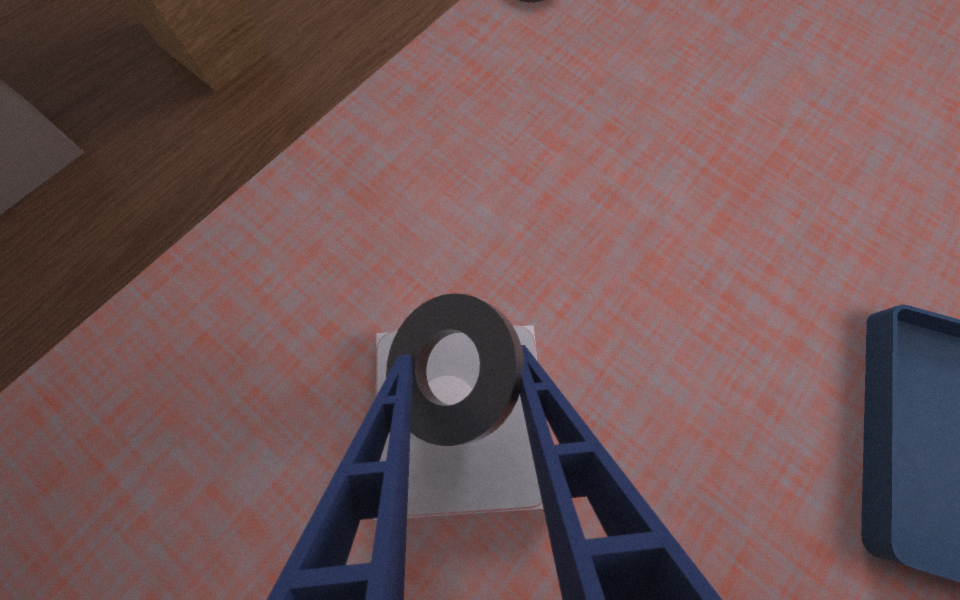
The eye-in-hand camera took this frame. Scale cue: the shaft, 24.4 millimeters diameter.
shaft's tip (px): (447, 405)
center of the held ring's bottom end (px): (456, 368)
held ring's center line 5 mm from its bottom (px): (449, 367)
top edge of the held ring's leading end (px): (456, 298)
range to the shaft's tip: 18.9 cm
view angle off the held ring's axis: 31 degrees
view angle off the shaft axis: 5 degrees

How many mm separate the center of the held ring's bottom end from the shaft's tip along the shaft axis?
Can't tell exactly from nearly end-on: probably 22 to 42 mm. A side view would settle it.
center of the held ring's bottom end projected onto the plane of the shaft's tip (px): (458, 378)

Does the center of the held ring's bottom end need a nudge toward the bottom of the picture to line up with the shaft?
yes

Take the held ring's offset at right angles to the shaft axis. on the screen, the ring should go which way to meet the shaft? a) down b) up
a

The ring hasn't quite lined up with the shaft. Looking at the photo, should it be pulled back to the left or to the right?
It should be pulled back to the left.

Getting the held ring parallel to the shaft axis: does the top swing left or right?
right
